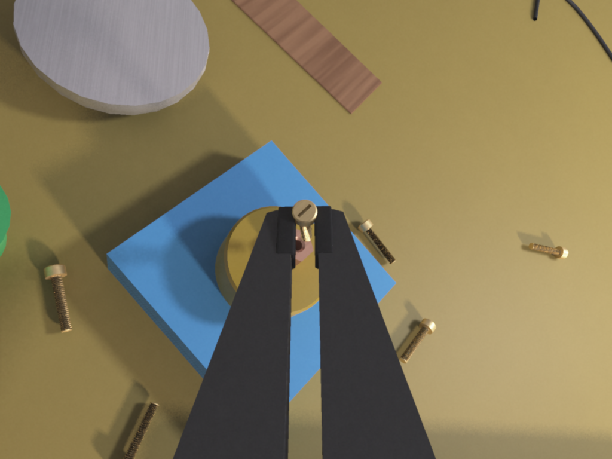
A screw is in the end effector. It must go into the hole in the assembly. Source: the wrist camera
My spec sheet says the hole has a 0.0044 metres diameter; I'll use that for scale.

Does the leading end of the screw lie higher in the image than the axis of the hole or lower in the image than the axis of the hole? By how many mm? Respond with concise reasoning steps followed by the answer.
Tip at (306, 236), hole at (297, 244)
Gap along the axis ≈ 7.9 mm
Pushed straight in, it lands at (298, 243)
Its miss has a component of 1.1 px toward the top of the picture
Scale that way ≈ 2.56 px/mm
Offset = 1.1 / 2.56 = 0.4 mm
Final answer: higher, 0.4 mm
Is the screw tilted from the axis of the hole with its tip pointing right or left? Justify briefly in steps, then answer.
Tip at (306, 236)
20 mm back along its center line: (305, 217)
If it were straight, that would be at (329, 217)
The difference has a component of 22.5 px left
At about 2.96 px/mm, that's 22.5 / 2.96 = 7.6 mm
Its rear end leans asin(7.6 / 20) = 22° that way, so its tip points right
Final answer: right
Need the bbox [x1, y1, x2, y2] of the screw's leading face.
[301, 231, 311, 242]
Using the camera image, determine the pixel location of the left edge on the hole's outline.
(291, 243)
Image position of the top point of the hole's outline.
(297, 238)
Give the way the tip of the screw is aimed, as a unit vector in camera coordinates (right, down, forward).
[0.03, 0.33, 0.94]
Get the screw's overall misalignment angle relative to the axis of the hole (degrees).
22°
